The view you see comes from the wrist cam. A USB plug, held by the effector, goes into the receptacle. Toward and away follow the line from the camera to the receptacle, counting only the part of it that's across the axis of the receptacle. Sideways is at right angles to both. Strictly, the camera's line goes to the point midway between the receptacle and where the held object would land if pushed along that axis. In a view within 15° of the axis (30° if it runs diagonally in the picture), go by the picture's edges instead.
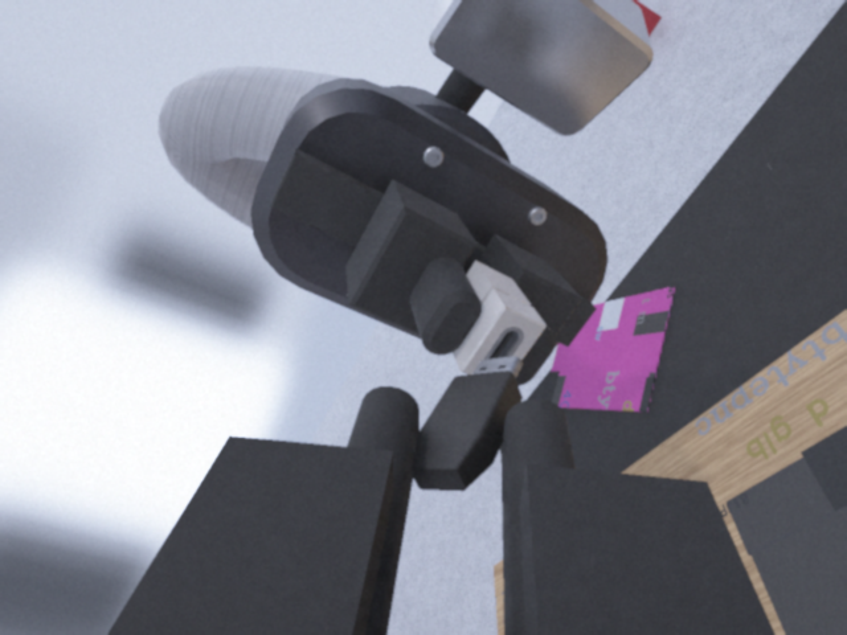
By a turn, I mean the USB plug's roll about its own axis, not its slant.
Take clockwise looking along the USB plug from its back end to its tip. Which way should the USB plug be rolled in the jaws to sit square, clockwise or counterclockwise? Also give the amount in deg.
25 deg clockwise
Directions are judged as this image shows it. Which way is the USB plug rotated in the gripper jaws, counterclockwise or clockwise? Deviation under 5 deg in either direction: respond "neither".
counterclockwise
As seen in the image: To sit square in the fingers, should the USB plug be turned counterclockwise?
no
